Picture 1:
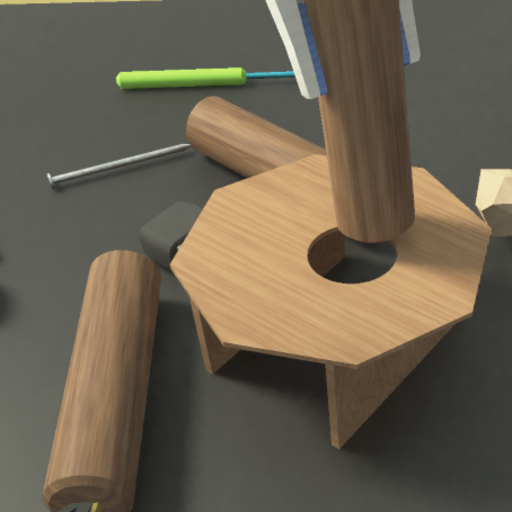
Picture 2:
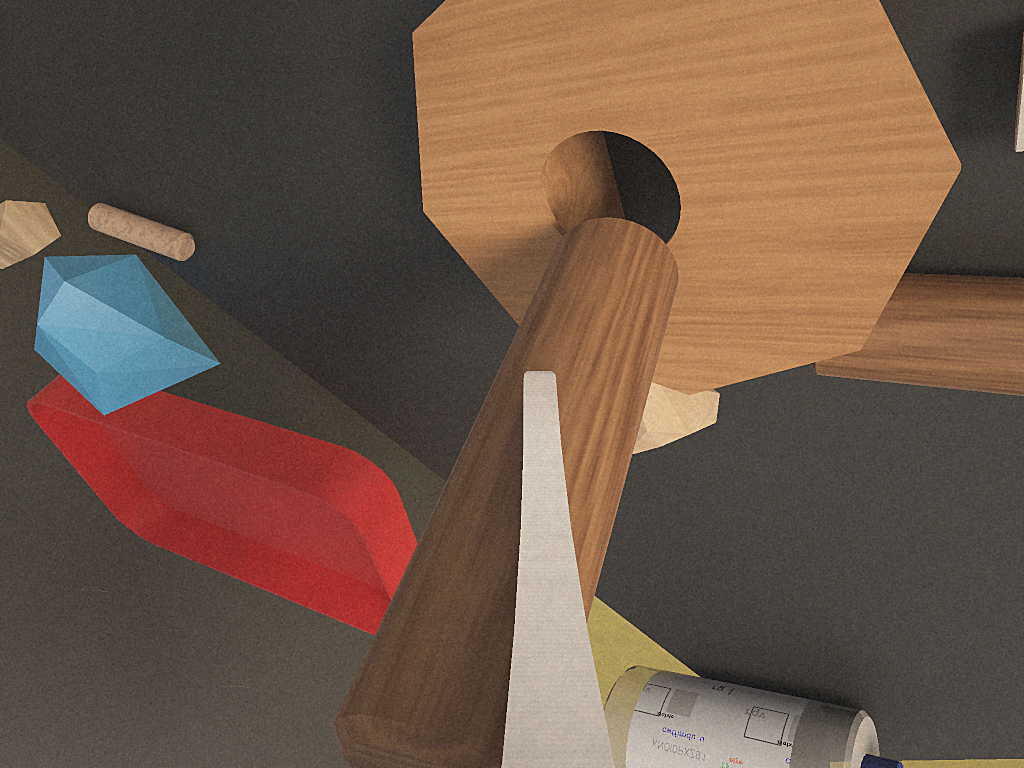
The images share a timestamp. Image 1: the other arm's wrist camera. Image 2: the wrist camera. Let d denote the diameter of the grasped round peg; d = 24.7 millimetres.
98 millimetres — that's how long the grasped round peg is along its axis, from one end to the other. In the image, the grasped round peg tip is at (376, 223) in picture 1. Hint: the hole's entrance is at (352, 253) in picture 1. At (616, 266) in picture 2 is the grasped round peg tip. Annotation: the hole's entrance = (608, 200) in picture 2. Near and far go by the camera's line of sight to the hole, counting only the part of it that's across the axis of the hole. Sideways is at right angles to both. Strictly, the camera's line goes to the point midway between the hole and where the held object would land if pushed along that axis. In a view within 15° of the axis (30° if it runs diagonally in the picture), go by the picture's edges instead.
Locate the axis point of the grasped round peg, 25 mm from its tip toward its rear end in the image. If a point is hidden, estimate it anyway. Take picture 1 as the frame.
(368, 153)
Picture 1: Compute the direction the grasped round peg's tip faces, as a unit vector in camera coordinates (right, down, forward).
[0.10, 0.74, 0.66]
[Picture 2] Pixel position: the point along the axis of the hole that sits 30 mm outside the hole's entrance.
(546, 296)
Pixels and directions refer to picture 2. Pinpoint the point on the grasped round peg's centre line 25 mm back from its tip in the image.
(585, 350)
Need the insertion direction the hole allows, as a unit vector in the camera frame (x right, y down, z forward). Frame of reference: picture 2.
[0.42, -0.67, 0.61]
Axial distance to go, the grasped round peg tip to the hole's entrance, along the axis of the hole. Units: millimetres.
3.4 mm
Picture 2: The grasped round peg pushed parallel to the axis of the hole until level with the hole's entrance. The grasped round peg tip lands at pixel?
(622, 256)
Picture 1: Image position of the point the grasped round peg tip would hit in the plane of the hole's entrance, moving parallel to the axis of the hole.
(376, 232)
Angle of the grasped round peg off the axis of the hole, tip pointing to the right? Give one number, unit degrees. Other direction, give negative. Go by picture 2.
-6
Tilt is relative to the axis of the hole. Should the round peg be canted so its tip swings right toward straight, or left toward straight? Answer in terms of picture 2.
Right
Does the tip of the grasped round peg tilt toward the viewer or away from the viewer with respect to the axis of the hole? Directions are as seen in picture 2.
Away
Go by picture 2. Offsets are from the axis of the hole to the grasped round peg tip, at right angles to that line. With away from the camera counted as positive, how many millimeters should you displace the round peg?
-9.7 mm
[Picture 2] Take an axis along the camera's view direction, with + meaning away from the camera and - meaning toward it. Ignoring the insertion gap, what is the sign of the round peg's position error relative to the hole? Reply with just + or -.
+
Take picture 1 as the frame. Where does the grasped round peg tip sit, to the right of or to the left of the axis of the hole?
Right
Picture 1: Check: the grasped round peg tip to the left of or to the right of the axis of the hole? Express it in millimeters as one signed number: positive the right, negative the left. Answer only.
7.8
